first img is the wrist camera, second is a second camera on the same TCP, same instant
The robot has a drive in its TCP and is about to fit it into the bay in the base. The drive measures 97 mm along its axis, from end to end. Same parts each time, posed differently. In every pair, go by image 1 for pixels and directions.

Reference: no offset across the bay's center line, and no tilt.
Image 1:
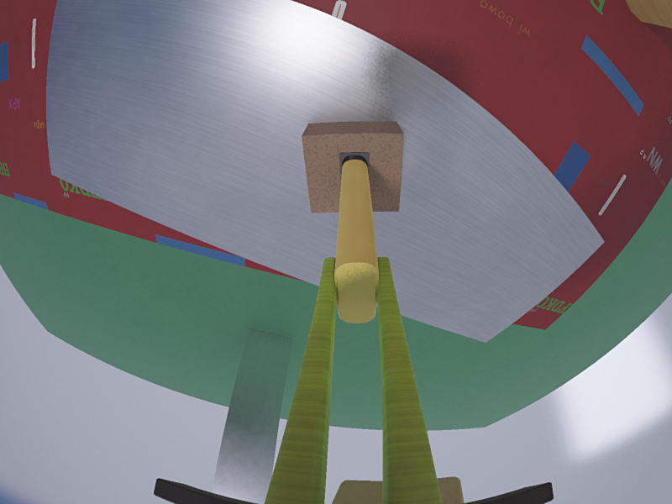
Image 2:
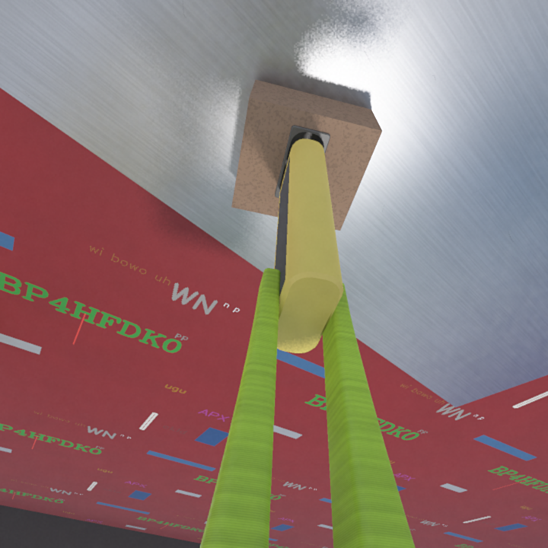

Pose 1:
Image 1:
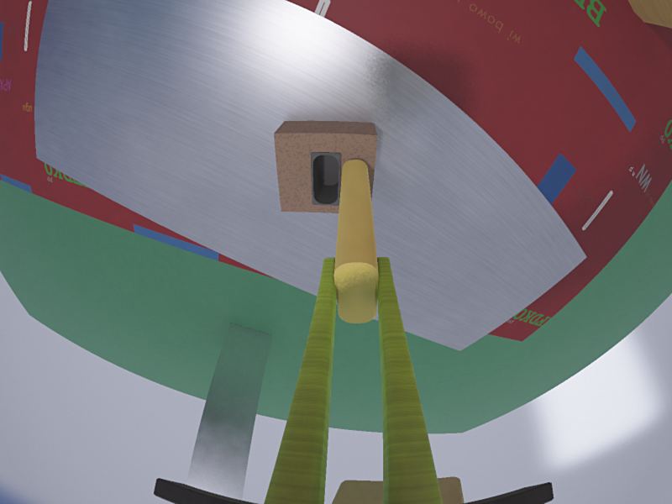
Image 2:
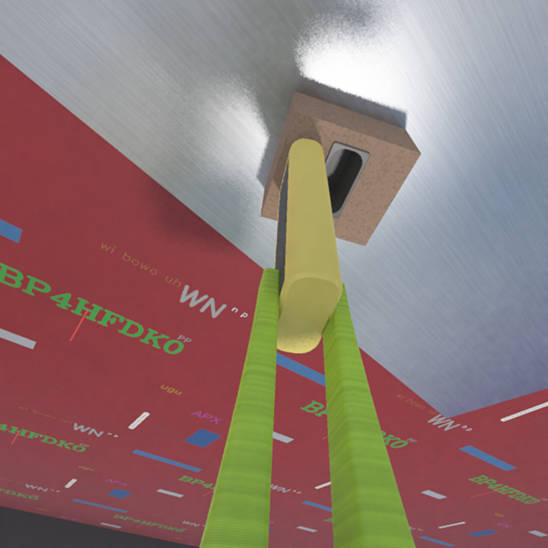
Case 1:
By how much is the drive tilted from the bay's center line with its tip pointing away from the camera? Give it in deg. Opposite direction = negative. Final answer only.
0
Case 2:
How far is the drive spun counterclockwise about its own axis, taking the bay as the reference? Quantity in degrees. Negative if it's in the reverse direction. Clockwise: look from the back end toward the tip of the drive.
5
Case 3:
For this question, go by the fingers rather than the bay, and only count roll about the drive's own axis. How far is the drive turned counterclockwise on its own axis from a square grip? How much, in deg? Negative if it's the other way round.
1
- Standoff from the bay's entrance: 0.0031 m
